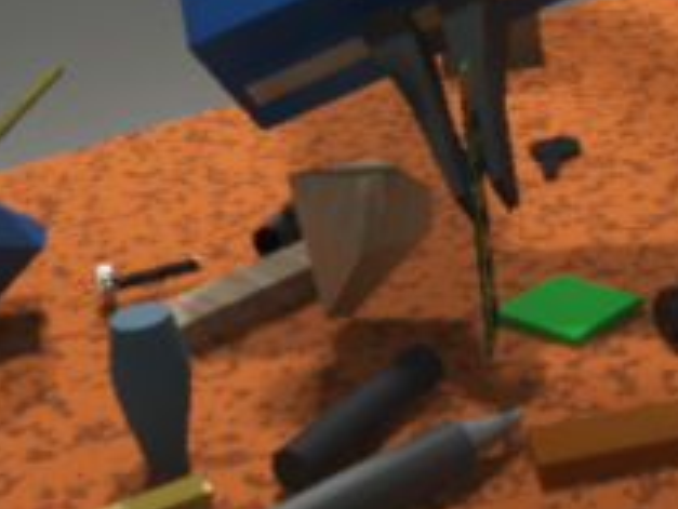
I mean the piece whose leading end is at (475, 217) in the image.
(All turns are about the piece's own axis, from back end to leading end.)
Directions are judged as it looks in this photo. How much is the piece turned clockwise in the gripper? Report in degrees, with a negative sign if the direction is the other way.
18.7
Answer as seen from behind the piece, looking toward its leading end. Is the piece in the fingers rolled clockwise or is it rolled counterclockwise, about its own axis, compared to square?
Counterclockwise
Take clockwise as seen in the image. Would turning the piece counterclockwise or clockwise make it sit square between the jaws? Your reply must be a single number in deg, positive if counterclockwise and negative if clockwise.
18.7
